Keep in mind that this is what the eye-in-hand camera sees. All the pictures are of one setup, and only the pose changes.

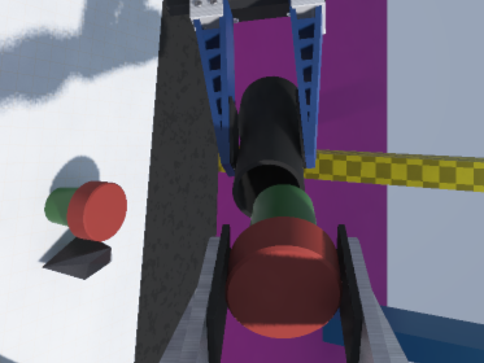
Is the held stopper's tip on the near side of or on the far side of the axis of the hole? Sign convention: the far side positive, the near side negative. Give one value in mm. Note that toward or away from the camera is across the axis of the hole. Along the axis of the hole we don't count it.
-2.1

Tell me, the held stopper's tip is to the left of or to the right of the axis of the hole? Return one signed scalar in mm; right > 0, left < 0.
+6.0

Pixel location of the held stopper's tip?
(283, 210)

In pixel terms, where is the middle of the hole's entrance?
(268, 191)

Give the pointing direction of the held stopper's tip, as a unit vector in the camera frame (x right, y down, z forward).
[-0.01, -0.34, 0.94]

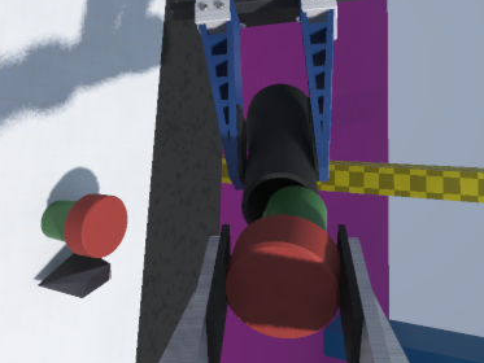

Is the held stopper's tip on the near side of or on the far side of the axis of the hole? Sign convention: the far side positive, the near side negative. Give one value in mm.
+1.4

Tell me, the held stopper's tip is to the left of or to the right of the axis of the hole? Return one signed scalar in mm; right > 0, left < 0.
+6.2

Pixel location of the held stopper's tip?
(296, 212)

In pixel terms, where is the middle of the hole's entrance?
(280, 207)

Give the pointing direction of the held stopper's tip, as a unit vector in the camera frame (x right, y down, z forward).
[0.13, -0.30, 0.94]

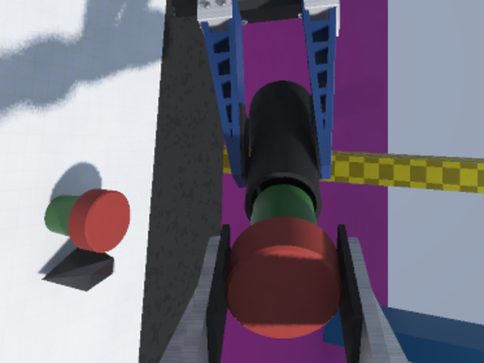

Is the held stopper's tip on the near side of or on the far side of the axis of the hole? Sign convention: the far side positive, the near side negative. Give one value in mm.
0.0

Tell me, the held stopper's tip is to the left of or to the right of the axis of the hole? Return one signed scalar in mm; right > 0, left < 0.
0.0

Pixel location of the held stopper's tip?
(283, 210)

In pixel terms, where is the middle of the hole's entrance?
(283, 205)

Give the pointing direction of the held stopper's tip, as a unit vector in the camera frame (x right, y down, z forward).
[-0.01, -0.34, 0.94]

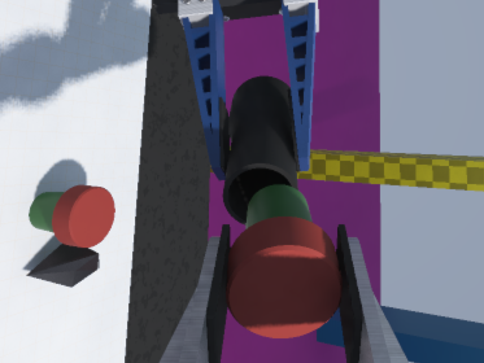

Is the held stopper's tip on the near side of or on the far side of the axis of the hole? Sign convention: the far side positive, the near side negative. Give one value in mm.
+1.0

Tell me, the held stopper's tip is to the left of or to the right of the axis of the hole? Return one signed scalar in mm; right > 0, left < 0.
+6.7

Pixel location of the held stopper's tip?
(277, 210)

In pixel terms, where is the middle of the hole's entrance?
(260, 196)

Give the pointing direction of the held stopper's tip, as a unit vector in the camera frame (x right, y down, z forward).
[-0.07, -0.34, 0.94]

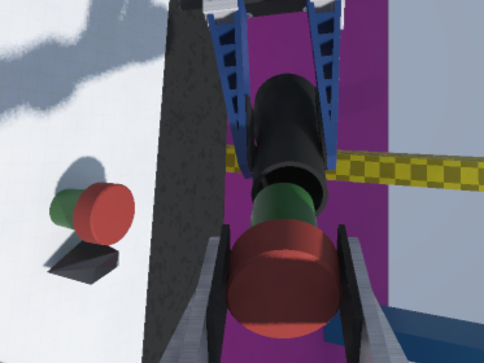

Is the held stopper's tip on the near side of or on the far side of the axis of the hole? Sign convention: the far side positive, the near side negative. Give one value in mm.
+2.2

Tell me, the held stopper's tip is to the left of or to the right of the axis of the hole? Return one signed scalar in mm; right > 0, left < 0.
-2.6

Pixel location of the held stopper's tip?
(283, 208)

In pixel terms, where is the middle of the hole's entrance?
(289, 195)

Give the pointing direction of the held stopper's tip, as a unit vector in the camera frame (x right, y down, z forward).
[-0.01, -0.38, 0.92]

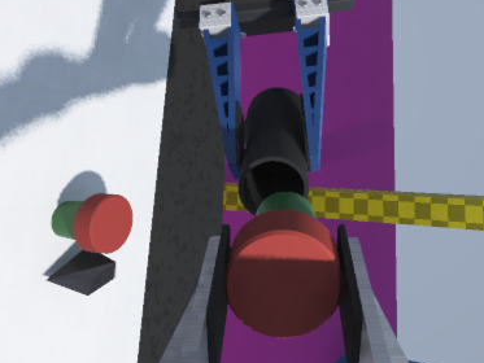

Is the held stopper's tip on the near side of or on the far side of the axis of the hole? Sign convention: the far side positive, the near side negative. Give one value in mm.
+2.3

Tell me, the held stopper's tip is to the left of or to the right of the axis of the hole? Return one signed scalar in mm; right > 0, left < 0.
+5.3

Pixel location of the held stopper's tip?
(285, 219)

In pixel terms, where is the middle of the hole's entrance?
(273, 189)

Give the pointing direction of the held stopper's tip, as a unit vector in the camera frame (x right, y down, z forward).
[0.01, -0.17, 0.99]

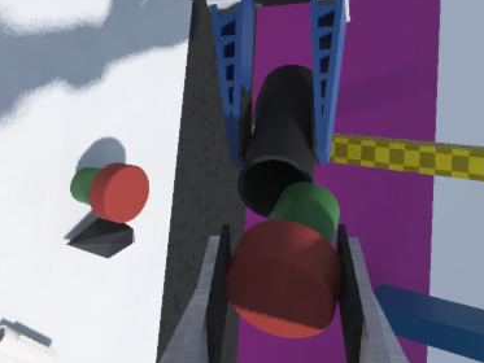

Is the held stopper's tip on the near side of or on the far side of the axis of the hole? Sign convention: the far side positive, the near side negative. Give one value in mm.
+0.8

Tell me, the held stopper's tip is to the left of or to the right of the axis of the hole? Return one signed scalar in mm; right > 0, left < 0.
+14.2

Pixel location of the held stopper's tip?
(309, 206)

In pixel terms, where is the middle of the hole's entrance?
(274, 188)

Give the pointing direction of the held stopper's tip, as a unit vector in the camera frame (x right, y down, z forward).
[0.27, -0.42, 0.87]

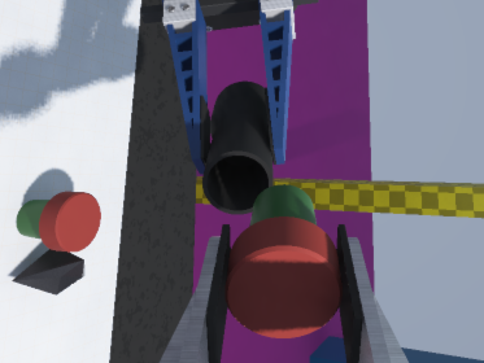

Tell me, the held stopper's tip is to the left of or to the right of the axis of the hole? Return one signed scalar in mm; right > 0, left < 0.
+18.4

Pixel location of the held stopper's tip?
(283, 210)

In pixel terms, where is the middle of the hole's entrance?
(237, 183)

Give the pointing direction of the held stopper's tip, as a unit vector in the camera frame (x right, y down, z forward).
[-0.01, -0.34, 0.94]
